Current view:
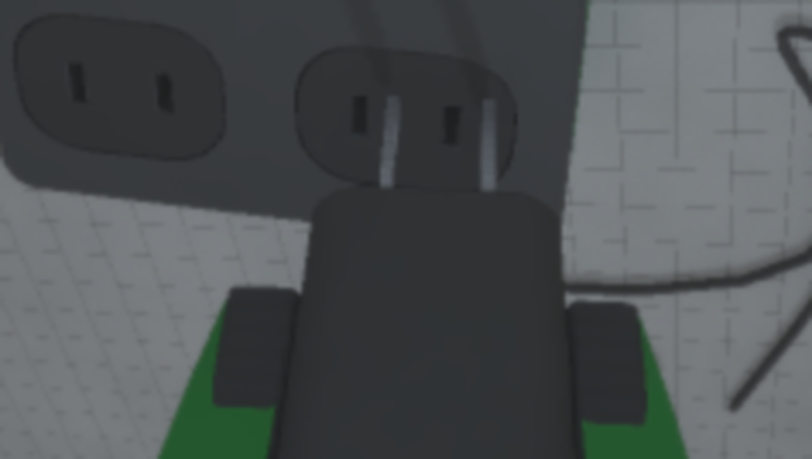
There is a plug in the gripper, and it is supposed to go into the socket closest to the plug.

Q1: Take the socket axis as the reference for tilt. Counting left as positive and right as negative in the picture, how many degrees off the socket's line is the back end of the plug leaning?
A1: -7°

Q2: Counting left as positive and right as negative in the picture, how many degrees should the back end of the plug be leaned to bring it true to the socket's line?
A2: 7°

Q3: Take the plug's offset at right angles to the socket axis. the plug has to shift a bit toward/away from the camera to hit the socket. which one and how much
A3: away, 5.3 mm

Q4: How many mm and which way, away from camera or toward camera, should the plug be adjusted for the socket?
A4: 5.3 mm away from the camera.

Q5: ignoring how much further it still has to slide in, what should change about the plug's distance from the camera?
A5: make it farther

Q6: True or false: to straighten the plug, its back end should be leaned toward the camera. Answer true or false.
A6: true

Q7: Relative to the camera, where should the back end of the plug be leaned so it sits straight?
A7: Toward the camera

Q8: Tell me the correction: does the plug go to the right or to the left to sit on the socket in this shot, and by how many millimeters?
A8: To the left, 4.5 millimeters

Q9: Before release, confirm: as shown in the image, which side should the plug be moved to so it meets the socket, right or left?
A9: Left

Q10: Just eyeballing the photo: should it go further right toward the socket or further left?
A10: It should go further left.
